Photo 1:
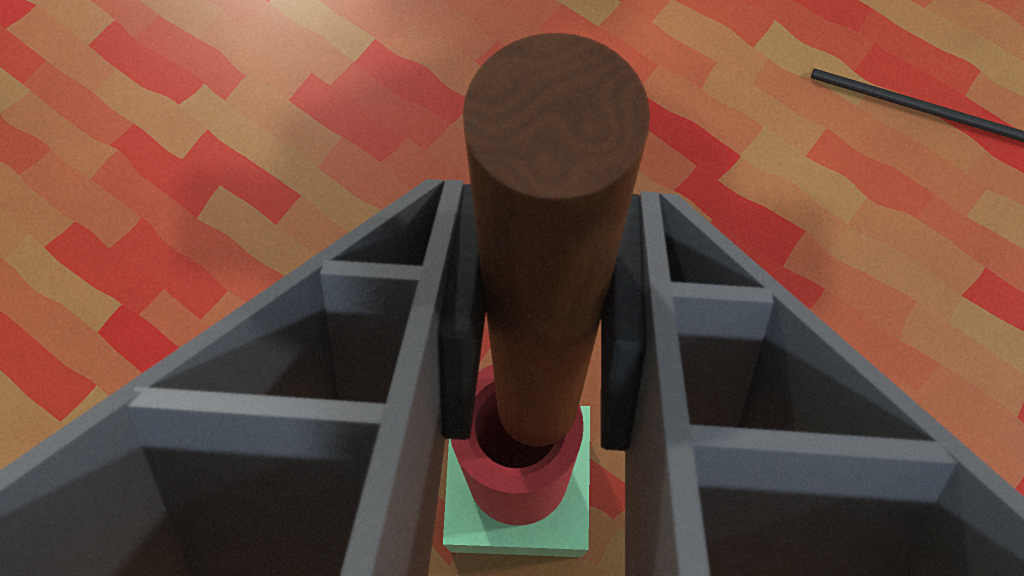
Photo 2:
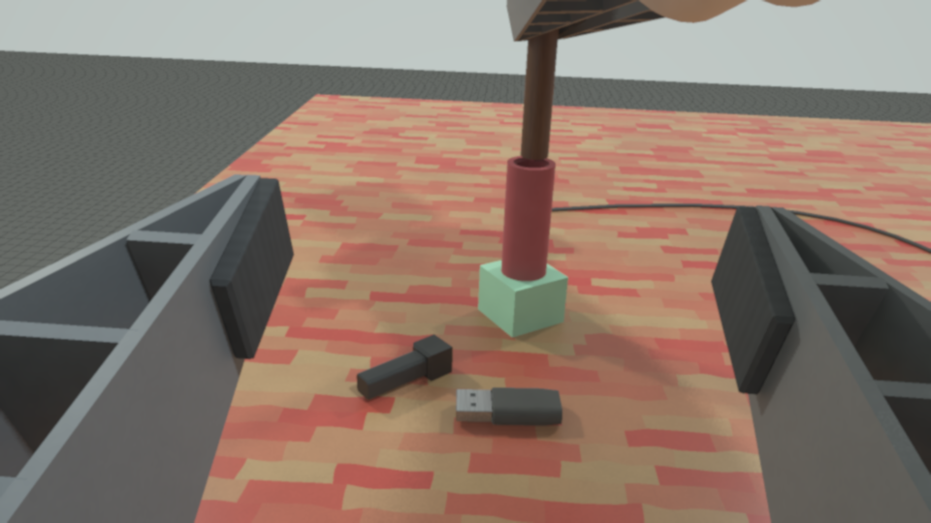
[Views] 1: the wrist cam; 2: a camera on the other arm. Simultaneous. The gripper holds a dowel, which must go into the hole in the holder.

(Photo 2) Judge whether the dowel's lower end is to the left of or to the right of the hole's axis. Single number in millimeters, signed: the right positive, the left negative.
+1
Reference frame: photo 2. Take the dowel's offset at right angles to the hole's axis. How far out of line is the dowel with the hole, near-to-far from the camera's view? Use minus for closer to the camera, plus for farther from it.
+4 mm
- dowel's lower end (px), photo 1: [537, 407]
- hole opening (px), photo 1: [516, 425]
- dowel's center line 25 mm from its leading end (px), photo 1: [540, 360]
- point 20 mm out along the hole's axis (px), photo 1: [515, 392]
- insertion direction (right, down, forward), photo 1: [0.01, 0.33, 0.95]
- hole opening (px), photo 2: [531, 162]
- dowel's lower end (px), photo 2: [534, 155]
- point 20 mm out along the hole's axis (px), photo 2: [535, 110]
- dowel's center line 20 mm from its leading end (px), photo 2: [538, 103]
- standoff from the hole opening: 2 mm
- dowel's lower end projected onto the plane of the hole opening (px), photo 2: [534, 159]
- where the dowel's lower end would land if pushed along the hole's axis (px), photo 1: [537, 409]
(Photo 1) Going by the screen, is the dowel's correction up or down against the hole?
The correction is down on the screen.
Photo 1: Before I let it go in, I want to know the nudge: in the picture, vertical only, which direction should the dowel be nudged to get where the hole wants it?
Down
